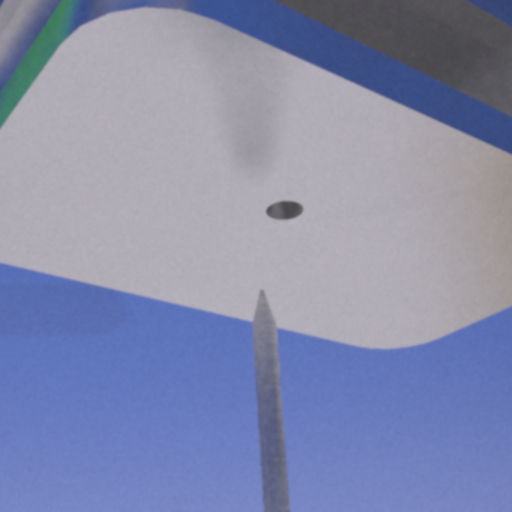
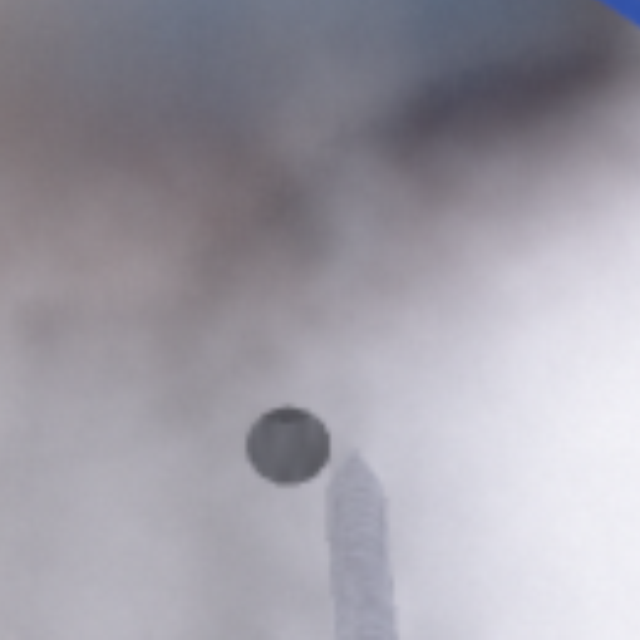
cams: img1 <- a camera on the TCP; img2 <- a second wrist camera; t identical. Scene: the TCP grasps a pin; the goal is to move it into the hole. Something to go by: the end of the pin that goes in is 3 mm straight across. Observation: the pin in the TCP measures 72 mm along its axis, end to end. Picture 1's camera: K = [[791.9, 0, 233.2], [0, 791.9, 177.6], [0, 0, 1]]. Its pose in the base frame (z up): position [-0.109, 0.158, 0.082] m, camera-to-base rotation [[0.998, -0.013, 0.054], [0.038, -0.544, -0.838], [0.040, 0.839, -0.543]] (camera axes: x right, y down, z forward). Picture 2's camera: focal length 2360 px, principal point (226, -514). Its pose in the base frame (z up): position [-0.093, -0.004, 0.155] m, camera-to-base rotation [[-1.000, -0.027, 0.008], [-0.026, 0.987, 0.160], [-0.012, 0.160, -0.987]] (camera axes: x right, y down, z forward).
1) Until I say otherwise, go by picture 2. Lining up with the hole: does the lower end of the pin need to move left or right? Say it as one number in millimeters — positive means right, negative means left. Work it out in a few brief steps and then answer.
Tip at (352, 451), hole at (288, 446)
Gap along the axis ≈ 8.6 mm
Pushed straight in, it lands at (346, 365)
Its miss has a component of 61.7 px right
Scale that way ≈ 17.71 px/mm
Offset = 61.7 / 17.71 = 3.5 mm
=> -3.5

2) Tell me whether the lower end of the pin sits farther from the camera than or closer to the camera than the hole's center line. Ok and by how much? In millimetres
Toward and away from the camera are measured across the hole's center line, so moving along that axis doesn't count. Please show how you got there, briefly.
Picture 2: tip at (352, 451), hole at (288, 446)
Picture 1: tip at (261, 289), hole at (284, 210)
Let g be the gap along the axis, d the offset away from picture 2's camera, and s the offset to the right in picture 2
s ≈ 3.5 mm
In picture 2 it looks 0.3 mm out along the axis: 0.52 g + 0.85 d - 0.02 s = 0.3
In picture 1 it looks 9.8 mm out along the axis: 0.86 g - 0.5 d - 0.03 s = 9.8
Solving: g = 8.7 mm, d = -4.9 mm
=> 4.9 mm closer

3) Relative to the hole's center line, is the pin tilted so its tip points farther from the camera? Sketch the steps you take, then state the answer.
If it were straight, the pin would be seen about 31° from end-on
It's seen about 28° from end-on
Its tail end leans 31 - 28 = 3° closer to the camera, so its tip points farther from the camera
=> yes
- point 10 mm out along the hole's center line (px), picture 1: (291, 281)
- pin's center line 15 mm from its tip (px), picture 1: (270, 410)
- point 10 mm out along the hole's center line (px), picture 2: (291, 553)
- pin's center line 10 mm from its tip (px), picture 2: (359, 554)
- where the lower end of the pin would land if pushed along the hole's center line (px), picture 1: (257, 230)
